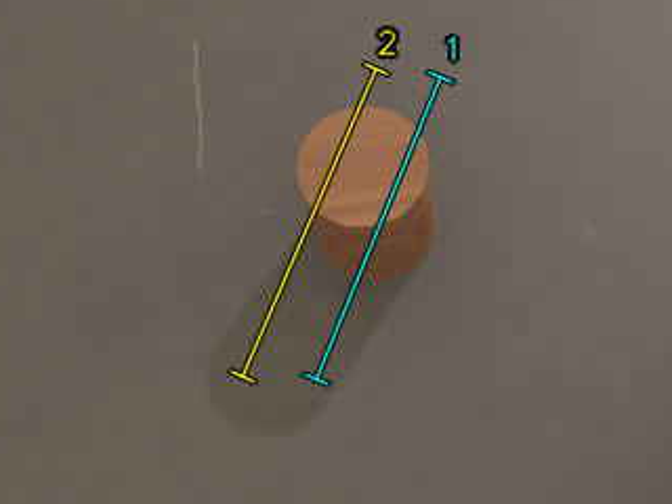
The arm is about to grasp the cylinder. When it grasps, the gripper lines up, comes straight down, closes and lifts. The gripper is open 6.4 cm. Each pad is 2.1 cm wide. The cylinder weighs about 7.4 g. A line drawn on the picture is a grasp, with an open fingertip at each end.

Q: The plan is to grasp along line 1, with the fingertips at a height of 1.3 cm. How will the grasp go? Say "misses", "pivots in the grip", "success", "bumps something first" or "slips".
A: success
